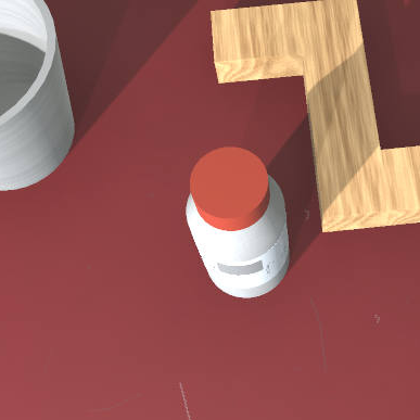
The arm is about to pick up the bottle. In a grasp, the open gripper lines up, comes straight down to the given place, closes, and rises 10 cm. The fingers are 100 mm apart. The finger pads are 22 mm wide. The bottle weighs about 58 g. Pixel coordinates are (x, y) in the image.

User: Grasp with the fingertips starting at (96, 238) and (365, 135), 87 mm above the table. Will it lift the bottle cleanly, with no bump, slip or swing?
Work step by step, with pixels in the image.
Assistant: Way in: clear.
Between the pads: nothing. They close 5 mm short of it.
Answer: No.
